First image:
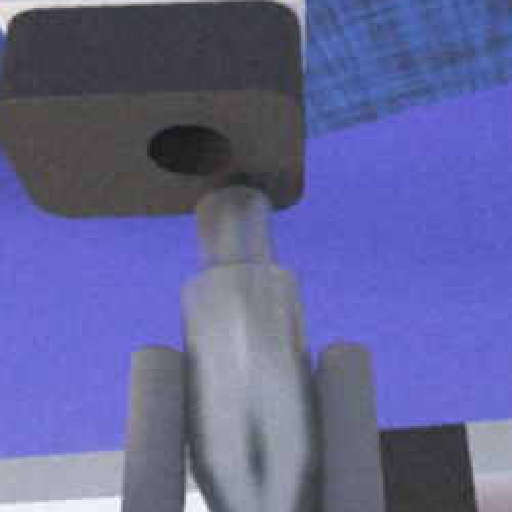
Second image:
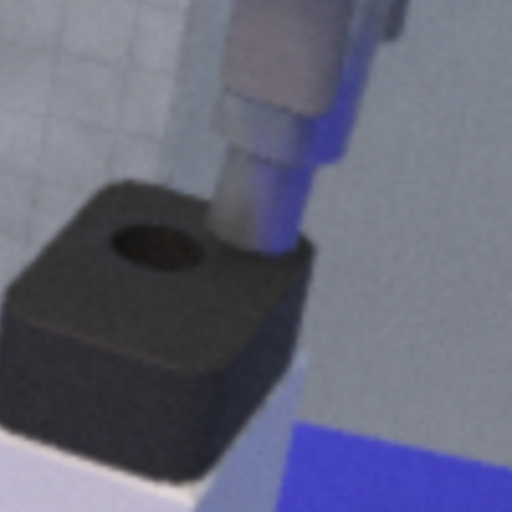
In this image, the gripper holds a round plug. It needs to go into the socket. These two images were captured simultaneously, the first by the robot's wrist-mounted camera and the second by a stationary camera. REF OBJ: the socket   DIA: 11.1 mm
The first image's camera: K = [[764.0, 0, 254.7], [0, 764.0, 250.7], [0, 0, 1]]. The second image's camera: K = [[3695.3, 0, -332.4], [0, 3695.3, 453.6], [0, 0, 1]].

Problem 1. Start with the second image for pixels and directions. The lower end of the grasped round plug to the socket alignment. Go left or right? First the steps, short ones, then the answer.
Tip at (247, 243), socket at (157, 247)
Gap along the axis ≈ 1.4 mm
Pushed straight in, it lands at (245, 254)
Its miss has a component of 87.5 px right
Scale that way ≈ 8.75 px/mm
Offset = 87.5 / 8.75 = 10.0 mm
=> Left
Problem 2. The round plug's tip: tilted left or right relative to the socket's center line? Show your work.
Tip at (247, 243)
10 mm back along its center line: (269, 165)
If it were straight, that would be at (263, 166)
The difference has a component of 6.1 px right
At about 8.88 px/mm, that's 6.1 / 8.88 = 0.7 mm
Its rear end leans asin(0.7 / 10) = 4° that way, so its tip points left
=> Left
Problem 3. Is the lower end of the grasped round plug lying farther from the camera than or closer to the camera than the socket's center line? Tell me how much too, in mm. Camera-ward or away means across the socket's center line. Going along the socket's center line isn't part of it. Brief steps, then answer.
The second image: tip at (247, 243), socket at (157, 247)
The first image: tip at (232, 197), socket at (190, 151)
Let g be the gap along the axis, d the offset away from the second image's camera, and s the offset to the right in the second image
s ≈ 10.0 mm
In the second image it looks 2.3 mm out along the axis: 0.88 g + 0.47 d - 0.01 s = 2.3
In the first image it looks 6.1 mm across the axis (right is positive): 0.92 d + 0.39 s = 6.1
Solving: g = 1.5 mm, d = 2.4 mm
=> 2.4 mm farther
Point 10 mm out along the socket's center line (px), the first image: (187, 216)
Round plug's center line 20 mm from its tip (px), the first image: (245, 332)
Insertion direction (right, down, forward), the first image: [-0.01, -0.87, 0.49]
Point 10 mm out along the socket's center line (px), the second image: (171, 171)
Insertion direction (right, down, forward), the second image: [-0.09, 0.84, 0.54]
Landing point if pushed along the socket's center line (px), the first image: (232, 188)
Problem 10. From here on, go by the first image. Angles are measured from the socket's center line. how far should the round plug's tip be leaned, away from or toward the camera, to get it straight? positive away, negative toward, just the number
+2°
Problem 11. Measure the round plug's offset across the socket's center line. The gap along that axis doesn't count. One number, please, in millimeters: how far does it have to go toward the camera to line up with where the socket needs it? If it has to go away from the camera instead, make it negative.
+8.5 mm
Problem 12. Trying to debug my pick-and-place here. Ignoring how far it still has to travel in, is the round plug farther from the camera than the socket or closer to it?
Farther
